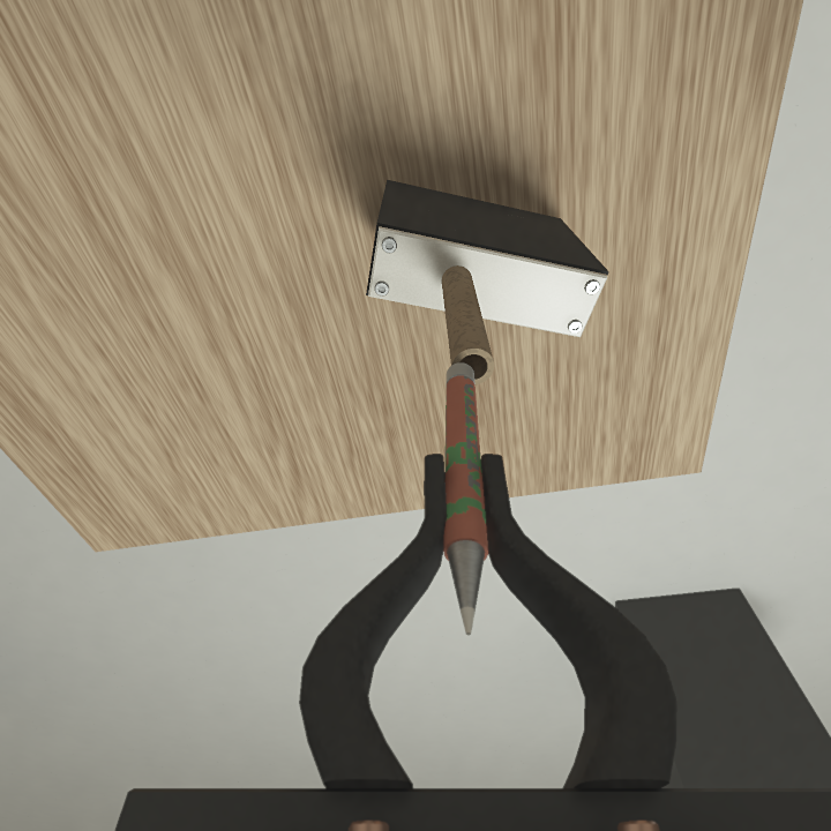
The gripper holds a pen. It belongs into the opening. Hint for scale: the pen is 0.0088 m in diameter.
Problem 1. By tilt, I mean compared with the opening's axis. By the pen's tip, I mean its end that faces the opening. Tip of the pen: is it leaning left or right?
Right.

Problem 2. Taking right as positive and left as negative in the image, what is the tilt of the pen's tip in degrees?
3°

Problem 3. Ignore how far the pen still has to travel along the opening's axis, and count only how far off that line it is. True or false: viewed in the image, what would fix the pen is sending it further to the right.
True

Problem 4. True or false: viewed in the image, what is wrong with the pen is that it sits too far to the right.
False

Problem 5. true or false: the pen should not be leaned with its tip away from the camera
true

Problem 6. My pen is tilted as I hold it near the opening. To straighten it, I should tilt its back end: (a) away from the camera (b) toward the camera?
a

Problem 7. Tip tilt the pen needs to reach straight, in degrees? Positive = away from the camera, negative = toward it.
-2°

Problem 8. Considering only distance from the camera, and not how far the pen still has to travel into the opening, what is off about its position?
It is too far from the camera
